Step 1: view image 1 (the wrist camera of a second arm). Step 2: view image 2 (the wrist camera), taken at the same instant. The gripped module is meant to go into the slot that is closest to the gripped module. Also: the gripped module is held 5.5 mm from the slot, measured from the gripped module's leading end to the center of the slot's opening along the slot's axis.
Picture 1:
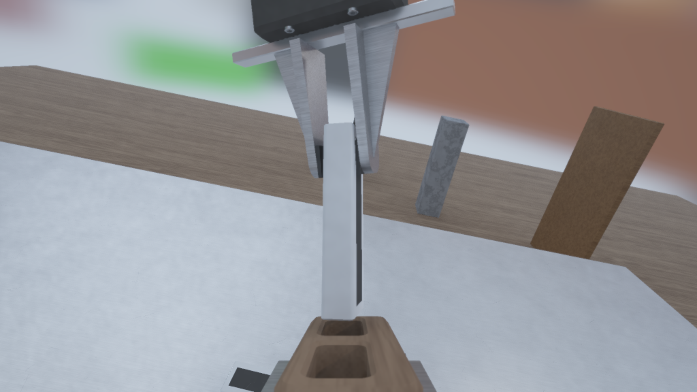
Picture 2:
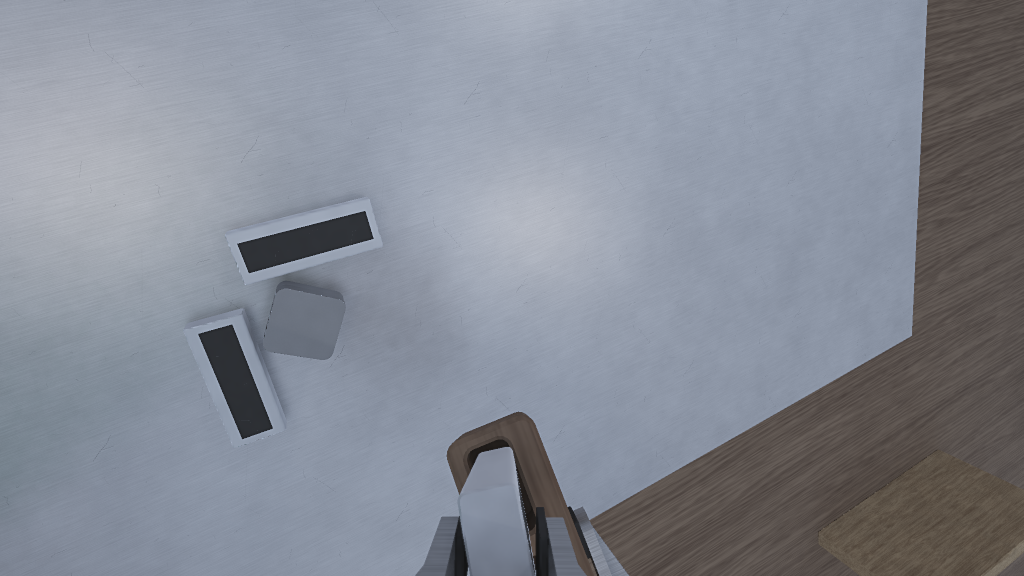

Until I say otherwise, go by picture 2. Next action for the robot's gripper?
Twist the gripped module 9.6 degrees counterclockwise, as seen from its rear end. Then guide it straight in.

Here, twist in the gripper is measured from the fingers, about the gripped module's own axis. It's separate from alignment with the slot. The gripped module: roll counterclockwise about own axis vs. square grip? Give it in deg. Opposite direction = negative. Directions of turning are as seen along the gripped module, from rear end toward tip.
12.5
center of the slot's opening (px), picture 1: (343, 325)
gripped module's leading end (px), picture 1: (344, 313)
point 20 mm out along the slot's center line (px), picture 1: (343, 283)
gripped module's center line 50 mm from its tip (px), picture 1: (344, 212)
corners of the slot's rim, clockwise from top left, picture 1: (325, 317), (361, 317), (364, 335), (319, 335)
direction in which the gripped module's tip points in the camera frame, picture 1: [0.00, 0.98, -0.18]
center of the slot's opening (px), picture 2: (501, 490)
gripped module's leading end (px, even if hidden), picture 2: (502, 492)
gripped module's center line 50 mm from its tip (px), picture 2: (501, 521)
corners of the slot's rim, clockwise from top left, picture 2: (463, 453), (505, 436), (539, 527), (496, 546)
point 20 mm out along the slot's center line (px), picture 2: (500, 499)
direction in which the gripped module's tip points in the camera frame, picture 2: [-0.02, 0.22, 0.97]
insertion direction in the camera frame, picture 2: [-0.02, 0.22, 0.97]
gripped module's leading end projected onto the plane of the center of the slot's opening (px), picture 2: (502, 490)
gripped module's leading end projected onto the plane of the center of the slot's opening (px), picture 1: (344, 325)
